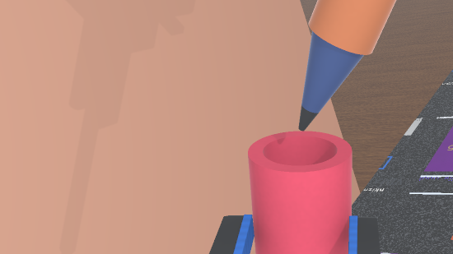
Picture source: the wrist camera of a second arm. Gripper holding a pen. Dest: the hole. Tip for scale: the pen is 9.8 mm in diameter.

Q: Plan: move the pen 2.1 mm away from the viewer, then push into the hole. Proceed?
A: No. Swing the pen's tail end 22° to the left and 6° away from the viewer, pivoting on its leading end. Then make that move, and guide it straight in.
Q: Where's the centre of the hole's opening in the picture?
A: [300, 150]
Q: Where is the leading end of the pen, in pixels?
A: [301, 129]
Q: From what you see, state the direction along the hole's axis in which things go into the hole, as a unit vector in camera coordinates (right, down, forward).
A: [-0.02, 0.88, 0.48]
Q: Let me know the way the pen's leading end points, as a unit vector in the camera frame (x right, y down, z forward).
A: [-0.40, 0.77, 0.49]
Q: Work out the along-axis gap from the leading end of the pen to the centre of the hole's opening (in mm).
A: 4.4 mm
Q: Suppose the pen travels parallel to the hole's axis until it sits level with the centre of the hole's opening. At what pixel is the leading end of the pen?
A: [302, 155]
